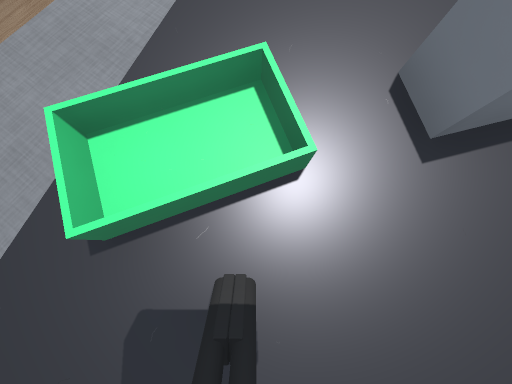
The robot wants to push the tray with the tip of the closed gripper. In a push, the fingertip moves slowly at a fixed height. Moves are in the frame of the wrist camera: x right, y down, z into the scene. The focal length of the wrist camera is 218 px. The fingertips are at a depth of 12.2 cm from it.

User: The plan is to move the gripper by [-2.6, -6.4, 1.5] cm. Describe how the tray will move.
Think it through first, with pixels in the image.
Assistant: The push goes from [235, 286] to [196, 173].
In the image, it goes mostly up.
The center of mass is at [188, 143].
The push's line passes through the center of mass.
Pushing up, through the center of mass, slides it with almost no turn.
Answer: It slides along with almost no turn.

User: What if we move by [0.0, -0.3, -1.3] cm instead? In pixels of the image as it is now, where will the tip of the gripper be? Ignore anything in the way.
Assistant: [233, 291]

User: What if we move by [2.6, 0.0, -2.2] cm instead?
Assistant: [288, 306]

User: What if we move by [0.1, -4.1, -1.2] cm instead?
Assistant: [235, 214]

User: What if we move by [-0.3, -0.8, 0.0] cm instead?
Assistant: [230, 271]
